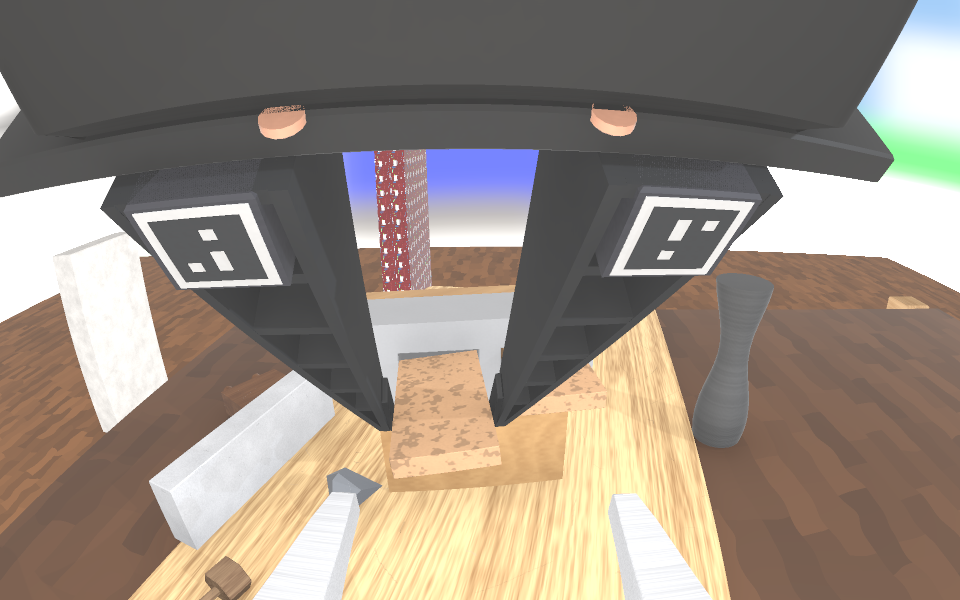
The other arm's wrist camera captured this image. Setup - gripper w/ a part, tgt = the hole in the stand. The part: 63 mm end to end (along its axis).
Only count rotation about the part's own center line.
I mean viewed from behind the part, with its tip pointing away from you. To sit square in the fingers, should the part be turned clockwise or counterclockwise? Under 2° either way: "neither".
clockwise
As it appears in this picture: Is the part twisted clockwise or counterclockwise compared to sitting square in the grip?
counterclockwise
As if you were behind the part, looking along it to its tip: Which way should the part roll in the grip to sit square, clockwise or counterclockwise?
clockwise
